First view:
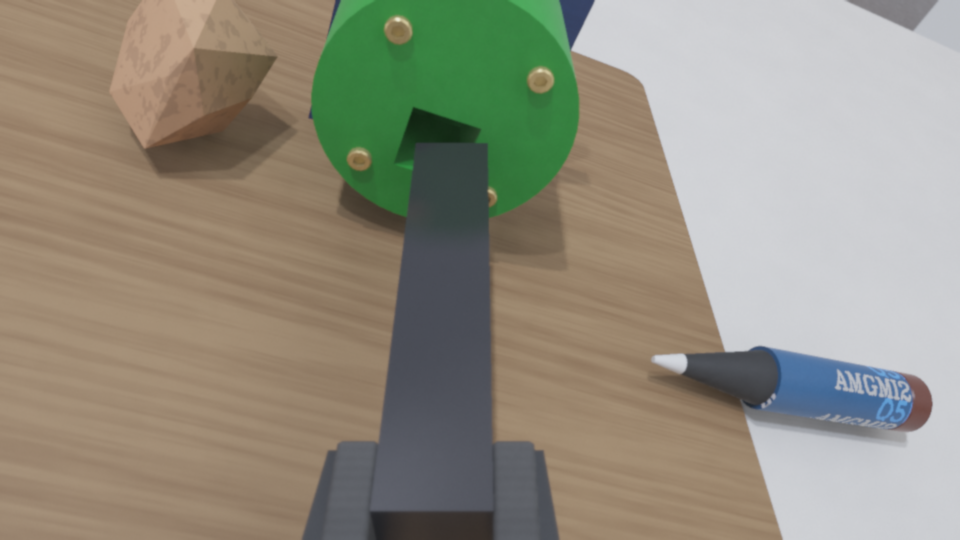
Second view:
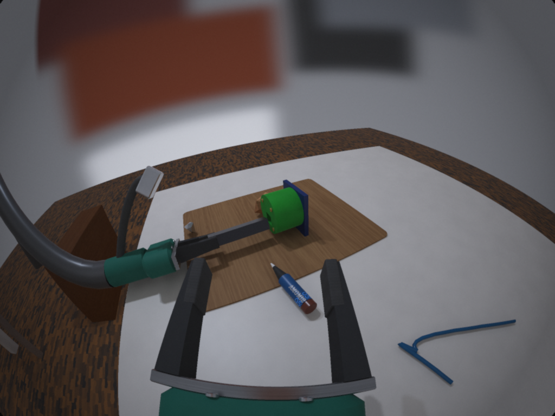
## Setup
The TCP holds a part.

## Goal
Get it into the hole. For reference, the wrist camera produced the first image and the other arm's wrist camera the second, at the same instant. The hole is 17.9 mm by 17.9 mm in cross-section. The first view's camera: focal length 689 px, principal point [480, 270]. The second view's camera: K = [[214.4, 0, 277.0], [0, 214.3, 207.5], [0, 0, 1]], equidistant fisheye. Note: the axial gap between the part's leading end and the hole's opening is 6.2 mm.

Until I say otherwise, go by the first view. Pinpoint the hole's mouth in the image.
[436, 146]

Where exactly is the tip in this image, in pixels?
[452, 172]

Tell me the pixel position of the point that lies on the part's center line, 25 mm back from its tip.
[449, 237]

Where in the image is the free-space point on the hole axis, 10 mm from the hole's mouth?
[434, 169]

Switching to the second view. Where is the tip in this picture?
[266, 222]

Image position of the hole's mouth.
[269, 218]

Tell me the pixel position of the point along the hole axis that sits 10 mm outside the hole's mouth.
[263, 220]

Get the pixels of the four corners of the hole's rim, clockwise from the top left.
[266, 211], [270, 216], [271, 226], [267, 220]

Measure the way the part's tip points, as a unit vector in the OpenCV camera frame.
[0.90, -0.29, 0.33]

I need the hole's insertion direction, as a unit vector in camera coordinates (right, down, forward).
[0.90, -0.29, 0.33]

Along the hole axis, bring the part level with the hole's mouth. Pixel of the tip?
[270, 221]

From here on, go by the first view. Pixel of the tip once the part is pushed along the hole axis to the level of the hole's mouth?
[453, 159]

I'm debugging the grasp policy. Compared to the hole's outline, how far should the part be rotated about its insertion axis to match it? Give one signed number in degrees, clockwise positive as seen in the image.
20°

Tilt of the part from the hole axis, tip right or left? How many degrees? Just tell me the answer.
0 degrees

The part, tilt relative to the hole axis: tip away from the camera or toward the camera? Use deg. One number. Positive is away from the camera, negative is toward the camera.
0

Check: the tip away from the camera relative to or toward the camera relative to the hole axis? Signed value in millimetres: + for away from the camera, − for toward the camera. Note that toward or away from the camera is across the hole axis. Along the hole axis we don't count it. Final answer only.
3.3

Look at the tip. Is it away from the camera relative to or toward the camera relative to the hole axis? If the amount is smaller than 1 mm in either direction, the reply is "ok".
Away
